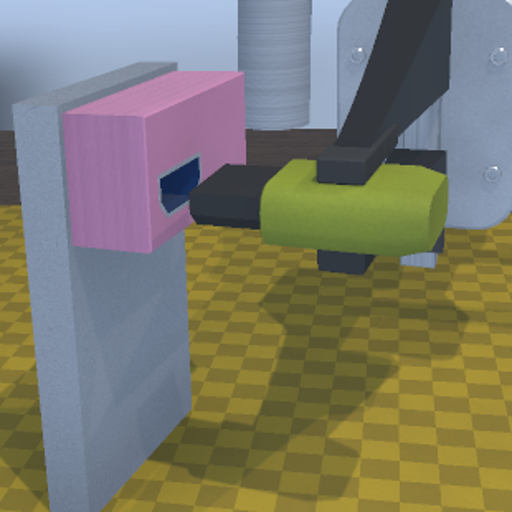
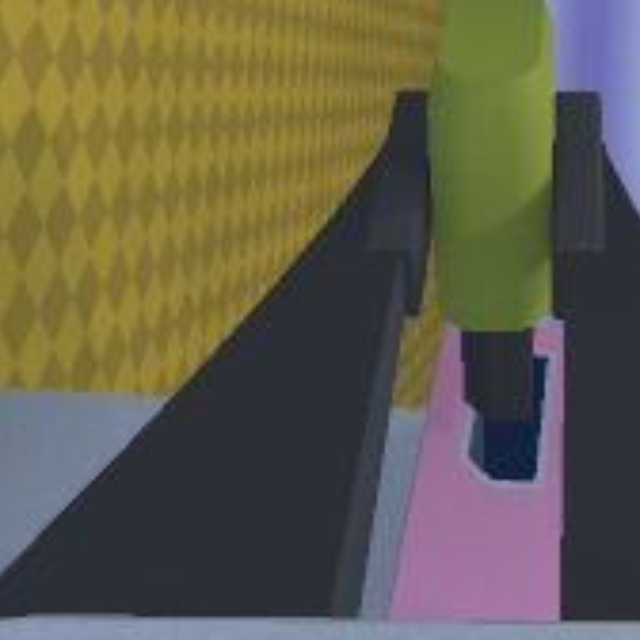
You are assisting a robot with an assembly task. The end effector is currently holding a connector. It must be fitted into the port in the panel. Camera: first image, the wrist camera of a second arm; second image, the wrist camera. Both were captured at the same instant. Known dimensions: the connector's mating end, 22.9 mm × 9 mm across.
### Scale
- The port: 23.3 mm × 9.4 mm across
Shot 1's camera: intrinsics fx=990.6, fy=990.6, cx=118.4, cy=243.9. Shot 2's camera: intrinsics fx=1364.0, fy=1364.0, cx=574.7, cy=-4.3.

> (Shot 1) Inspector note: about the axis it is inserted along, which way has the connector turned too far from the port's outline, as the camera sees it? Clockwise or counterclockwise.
counterclockwise
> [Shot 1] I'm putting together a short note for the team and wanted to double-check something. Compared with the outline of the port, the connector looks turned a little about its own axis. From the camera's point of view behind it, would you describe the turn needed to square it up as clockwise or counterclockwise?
Clockwise
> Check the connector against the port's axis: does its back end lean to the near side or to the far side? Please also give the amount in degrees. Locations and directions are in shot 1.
0 degrees
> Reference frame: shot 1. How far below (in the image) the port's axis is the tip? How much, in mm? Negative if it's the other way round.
1.8
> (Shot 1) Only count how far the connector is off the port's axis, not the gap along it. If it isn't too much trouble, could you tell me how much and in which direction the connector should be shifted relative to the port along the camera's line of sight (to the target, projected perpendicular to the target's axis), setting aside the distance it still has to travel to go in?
1.8 mm away from the camera
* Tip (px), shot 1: x=208, y=195
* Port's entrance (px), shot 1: x=181, y=186
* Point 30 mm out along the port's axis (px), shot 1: x=300, y=194
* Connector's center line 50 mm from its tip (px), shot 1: x=423, y=211
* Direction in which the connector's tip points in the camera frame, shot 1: [-0.89, -0.09, 0.45]
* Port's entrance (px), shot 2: x=508, y=414
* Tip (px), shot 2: x=500, y=359
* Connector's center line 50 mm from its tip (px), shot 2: x=493, y=49
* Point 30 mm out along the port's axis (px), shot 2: x=505, y=244
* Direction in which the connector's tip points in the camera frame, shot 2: [-0.01, 0.87, 0.49]
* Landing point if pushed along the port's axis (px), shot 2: x=501, y=401
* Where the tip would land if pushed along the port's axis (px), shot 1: x=177, y=193
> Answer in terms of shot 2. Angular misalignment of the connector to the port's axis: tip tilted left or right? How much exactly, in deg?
0 degrees
